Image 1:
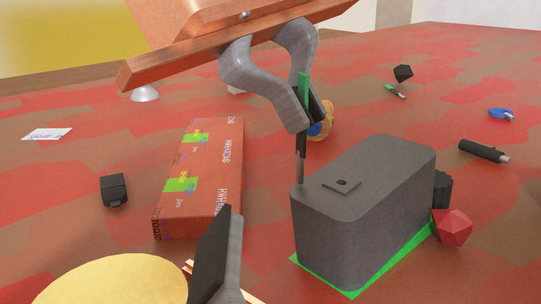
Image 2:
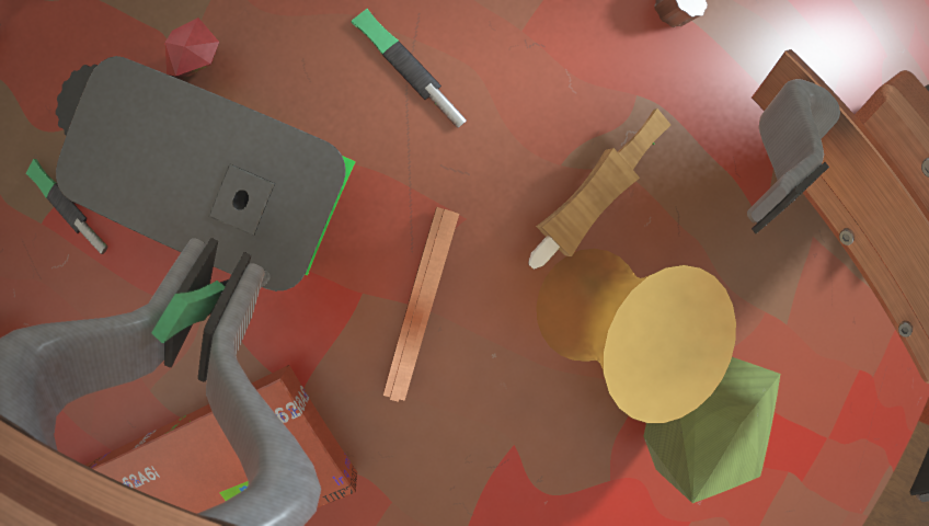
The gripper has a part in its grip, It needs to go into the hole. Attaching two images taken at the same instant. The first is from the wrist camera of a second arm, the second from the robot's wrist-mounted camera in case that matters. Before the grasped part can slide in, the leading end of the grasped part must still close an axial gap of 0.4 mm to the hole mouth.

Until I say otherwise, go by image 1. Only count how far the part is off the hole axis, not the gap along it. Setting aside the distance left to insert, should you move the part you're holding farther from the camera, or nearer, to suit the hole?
Nearer

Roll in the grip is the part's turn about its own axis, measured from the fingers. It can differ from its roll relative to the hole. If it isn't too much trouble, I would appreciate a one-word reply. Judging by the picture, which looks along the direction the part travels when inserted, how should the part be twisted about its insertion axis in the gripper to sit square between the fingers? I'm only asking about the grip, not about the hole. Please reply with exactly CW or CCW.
CCW

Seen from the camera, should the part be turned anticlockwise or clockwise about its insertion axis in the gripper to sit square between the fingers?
Anticlockwise

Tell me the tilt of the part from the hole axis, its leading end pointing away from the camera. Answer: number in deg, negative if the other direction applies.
-4

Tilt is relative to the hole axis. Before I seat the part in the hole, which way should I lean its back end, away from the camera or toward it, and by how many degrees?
Toward the camera, by 4 degrees.

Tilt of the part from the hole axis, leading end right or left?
Left

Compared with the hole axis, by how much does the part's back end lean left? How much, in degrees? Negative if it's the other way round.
-7

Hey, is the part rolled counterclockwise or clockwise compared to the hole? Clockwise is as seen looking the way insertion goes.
Clockwise

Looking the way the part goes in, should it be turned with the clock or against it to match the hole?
Against it

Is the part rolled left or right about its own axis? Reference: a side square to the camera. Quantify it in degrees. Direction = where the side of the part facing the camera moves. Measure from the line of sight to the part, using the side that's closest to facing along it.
Can't tell exactly from this view: probably between 4 degrees right and 50 degrees right. A closer look or another angle would help.

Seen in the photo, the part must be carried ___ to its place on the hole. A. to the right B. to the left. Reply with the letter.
A

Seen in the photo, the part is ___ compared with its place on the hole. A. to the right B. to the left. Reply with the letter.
B
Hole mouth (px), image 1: (341, 182)
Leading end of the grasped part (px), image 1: (299, 182)
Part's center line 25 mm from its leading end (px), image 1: (301, 135)
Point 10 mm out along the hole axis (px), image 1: (340, 164)
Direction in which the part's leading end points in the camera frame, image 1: [0.00, 0.90, 0.44]
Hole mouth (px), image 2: (240, 200)
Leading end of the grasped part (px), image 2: (263, 278)
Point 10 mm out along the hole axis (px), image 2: (231, 201)
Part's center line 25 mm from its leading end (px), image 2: (231, 291)
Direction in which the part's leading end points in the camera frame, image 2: [-0.17, -0.07, 0.98]
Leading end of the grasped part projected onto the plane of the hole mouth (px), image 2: (263, 278)
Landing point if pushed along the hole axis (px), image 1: (299, 183)

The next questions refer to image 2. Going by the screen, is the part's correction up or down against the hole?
The correction is up on the screen.

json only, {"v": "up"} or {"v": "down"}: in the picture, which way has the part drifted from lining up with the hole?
{"v": "down"}
